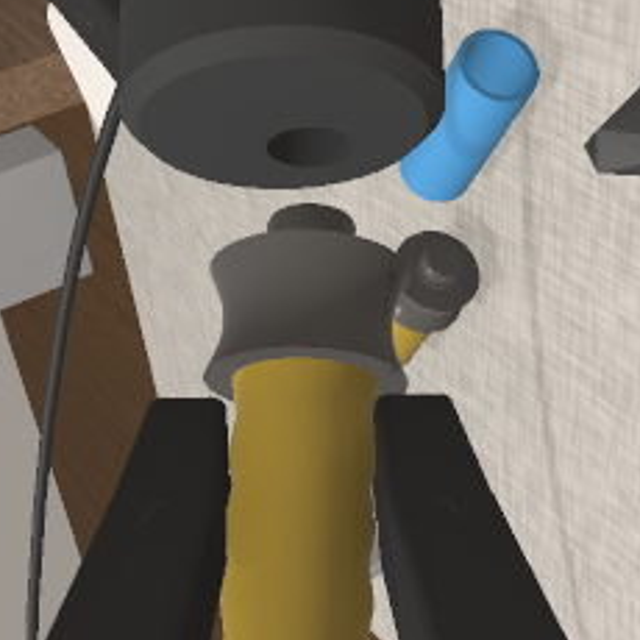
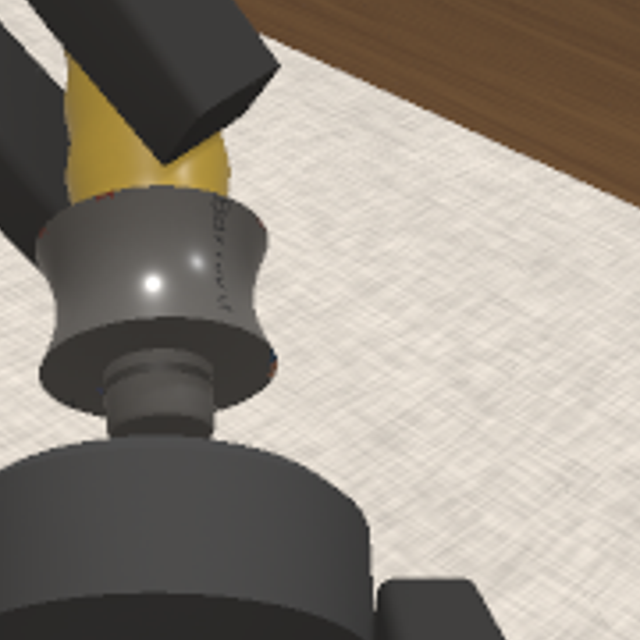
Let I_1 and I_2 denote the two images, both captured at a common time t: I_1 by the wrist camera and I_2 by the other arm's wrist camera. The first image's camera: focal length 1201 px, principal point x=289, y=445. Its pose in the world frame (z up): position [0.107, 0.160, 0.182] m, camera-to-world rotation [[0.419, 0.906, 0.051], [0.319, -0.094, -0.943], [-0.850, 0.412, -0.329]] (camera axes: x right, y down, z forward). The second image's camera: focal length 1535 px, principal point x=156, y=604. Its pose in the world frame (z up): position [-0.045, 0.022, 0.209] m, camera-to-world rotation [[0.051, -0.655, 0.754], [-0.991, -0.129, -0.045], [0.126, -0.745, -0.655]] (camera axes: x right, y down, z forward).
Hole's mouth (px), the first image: x=310, y=147
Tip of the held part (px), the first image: x=311, y=223
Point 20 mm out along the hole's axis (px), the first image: x=313, y=289
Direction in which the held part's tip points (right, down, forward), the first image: [0.04, -0.96, 0.27]
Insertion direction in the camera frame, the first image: [-0.01, -0.98, 0.20]
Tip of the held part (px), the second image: x=161, y=435
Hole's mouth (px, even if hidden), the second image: x=188, y=544
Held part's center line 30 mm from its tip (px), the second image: x=148, y=186
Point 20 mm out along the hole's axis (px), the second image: x=187, y=375
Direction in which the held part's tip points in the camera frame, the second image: [0.05, 0.96, -0.29]
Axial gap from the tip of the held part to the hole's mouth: 12.0 mm
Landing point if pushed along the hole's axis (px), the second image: x=161, y=539
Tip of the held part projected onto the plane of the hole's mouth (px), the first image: x=309, y=137
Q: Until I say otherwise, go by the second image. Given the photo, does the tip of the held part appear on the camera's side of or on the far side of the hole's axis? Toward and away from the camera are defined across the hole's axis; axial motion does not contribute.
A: Camera's side
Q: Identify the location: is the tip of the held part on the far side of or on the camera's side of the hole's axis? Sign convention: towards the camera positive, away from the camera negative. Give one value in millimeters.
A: 1.4
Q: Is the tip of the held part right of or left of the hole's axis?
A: Left
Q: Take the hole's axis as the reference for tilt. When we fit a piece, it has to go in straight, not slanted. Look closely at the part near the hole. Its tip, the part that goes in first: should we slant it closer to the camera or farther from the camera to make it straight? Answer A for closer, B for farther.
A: A
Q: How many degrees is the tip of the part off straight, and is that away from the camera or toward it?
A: 5°, away from the camera
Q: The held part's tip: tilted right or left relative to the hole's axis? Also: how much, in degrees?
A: Right, 3°
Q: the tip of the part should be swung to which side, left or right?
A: left
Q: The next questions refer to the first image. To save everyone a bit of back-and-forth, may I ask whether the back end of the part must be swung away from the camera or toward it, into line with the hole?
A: Away
